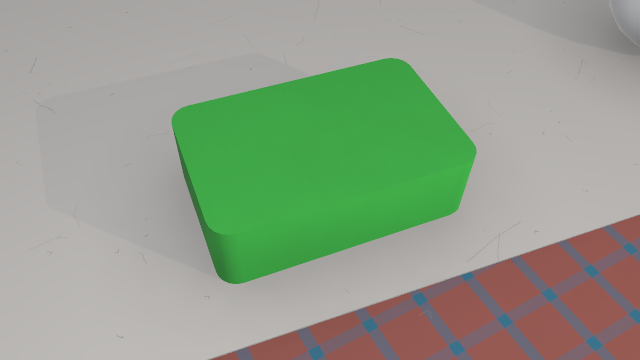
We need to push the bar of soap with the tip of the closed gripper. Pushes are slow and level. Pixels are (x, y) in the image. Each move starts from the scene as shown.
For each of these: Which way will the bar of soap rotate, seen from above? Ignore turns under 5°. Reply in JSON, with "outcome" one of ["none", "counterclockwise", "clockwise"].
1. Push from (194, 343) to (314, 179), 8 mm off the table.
{"outcome": "clockwise"}
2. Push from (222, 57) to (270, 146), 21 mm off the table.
{"outcome": "counterclockwise"}
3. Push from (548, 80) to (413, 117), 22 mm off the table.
{"outcome": "none"}
